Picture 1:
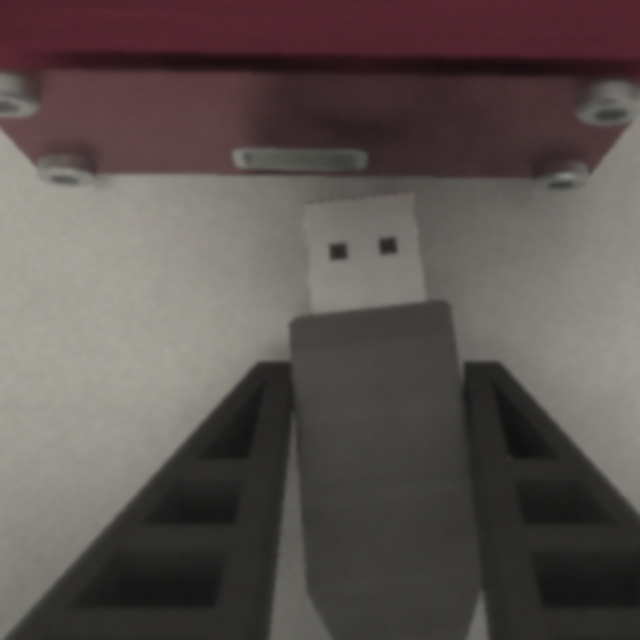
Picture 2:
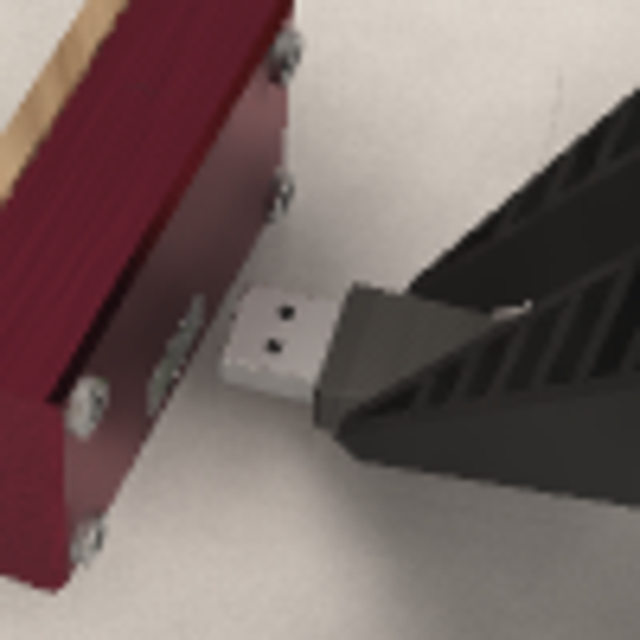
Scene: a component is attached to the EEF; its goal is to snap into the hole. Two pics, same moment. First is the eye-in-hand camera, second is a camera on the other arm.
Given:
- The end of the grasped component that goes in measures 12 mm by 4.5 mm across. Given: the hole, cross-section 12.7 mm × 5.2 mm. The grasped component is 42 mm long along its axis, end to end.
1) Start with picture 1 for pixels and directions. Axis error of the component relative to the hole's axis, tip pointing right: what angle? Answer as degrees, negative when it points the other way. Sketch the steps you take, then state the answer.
Tip at [358, 201]
30 mm back along its center line: [389, 506]
If it were straight, that would be at [354, 508]
The difference has a component of 34.7 px right
At about 10.35 px/mm, that's 34.7 / 10.35 = 3.4 mm
Its back end leans asin(3.4 / 30) = 7° that way, so its tip points left
Answer: -7
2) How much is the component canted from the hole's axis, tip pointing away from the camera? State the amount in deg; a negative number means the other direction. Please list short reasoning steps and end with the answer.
If it were straight, the component would be seen about 75° from end-on
It's seen about 75° from end-on
Its back end leans 75 - 75 = 0°
Answer: 0
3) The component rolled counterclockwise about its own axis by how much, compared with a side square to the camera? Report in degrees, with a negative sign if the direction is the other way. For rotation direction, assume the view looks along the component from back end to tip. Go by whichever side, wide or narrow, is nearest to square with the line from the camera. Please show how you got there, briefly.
Across its tip, its midline runs from [304, 207] to [412, 195]
Square to the camera, that would run from [304, 207] to [412, 195]
So it's rolled about 0°
Answer: 0
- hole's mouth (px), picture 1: [300, 159]
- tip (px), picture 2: [232, 330]
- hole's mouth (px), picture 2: [175, 355]
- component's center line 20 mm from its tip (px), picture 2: [397, 370]
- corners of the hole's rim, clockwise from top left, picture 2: [197, 301], [196, 331], [153, 408], [153, 379]
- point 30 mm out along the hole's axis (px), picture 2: [416, 436]
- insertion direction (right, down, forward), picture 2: [-0.91, -0.34, 0.24]
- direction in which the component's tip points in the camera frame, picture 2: [-0.95, -0.26, 0.17]
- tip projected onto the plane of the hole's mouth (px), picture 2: [197, 319]
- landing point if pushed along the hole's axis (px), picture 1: [358, 161]
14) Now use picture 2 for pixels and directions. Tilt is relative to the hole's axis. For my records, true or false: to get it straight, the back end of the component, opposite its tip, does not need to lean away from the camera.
True
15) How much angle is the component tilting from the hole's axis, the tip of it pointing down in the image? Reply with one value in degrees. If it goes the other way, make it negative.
5
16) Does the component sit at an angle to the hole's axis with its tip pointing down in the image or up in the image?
down
